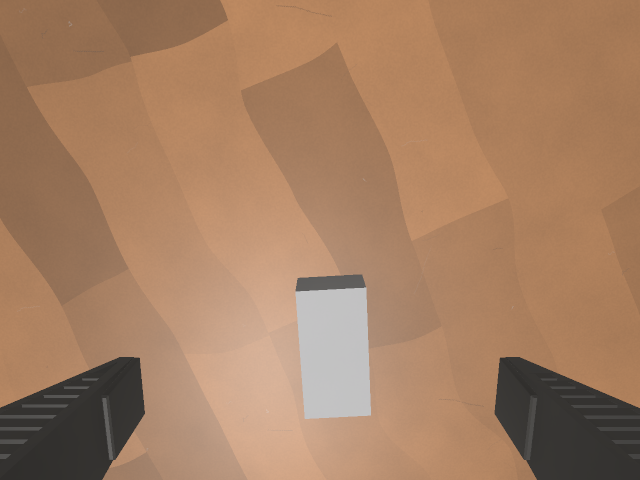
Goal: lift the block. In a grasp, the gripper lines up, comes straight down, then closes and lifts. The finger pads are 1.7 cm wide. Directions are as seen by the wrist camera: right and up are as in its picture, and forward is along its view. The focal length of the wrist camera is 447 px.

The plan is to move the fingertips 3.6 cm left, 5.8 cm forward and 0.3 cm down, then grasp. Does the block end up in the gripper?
No.

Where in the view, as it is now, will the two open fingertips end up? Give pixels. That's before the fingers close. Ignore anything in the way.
(111, 346) and (349, 346)

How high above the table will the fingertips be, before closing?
0.6 cm

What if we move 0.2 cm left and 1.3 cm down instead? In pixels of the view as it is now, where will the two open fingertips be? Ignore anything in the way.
(135, 433) and (488, 433)
